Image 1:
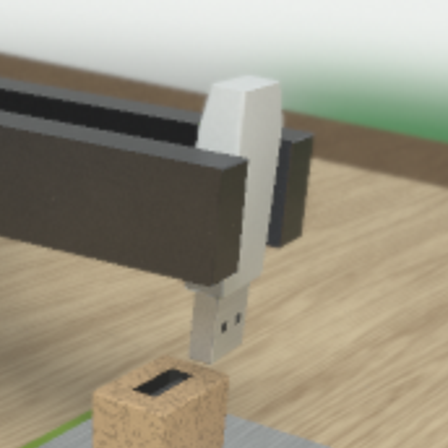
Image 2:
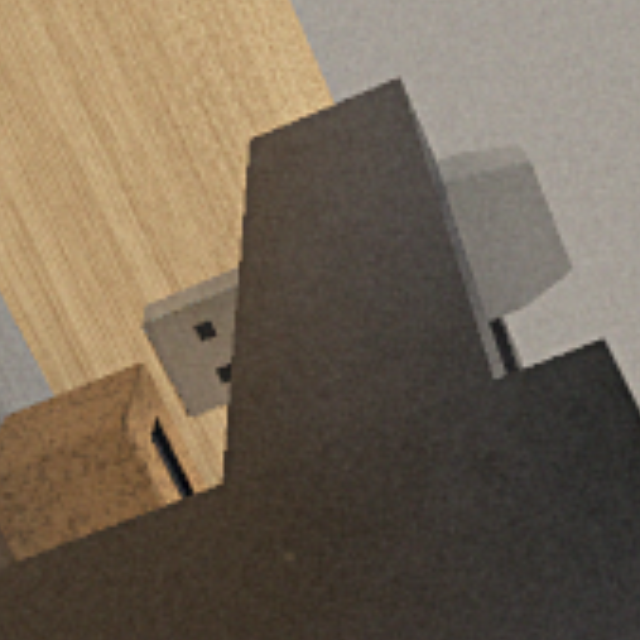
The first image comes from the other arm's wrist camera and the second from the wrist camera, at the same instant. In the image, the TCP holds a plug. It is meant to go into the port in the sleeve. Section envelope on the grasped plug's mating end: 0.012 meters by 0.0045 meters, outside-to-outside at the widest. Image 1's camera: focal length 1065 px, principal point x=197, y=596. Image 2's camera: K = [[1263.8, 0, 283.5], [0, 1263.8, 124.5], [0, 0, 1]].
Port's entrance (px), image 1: x=163, y=382
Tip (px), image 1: x=215, y=351
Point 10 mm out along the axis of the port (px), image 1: x=166, y=324
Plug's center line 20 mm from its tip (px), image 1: x=229, y=233
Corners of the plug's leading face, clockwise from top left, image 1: x=187, y=358, x=219, y=337, x=242, y=344, x=211, y=365
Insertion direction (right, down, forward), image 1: [-0.07, 0.82, 0.56]
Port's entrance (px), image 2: x=178, y=476
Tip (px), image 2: x=166, y=362
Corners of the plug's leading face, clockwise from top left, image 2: x=143, y=305, x=191, y=398, x=190, y=420, x=139, y=324
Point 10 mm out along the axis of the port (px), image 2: x=267, y=442
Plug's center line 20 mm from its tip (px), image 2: x=344, y=289
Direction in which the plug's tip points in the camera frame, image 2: [-0.92, 0.39, 0.09]
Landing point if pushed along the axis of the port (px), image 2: x=138, y=373
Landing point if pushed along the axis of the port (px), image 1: x=213, y=368
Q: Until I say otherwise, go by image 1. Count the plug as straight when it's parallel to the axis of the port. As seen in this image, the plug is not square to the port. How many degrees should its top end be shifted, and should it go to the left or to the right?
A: 2 degrees, to the left
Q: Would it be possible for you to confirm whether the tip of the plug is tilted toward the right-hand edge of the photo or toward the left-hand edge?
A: It is tilted toward the left-hand edge.
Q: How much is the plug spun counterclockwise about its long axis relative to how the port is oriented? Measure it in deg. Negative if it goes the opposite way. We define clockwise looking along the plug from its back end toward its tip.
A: 4
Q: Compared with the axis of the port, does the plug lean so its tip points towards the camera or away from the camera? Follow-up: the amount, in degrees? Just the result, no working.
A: 1 deg away
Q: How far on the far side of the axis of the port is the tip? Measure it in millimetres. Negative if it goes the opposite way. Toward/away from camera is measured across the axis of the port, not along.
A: 7.5
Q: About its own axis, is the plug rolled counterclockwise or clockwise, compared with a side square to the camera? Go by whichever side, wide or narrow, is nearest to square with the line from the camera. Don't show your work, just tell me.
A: Clockwise
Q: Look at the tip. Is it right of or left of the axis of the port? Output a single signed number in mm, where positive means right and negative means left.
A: 8.4
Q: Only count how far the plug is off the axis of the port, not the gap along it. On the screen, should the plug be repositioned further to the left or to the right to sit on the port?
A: It should be repositioned further to the left.
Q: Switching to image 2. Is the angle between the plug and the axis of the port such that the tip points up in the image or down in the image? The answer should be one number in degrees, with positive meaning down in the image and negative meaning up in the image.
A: 1
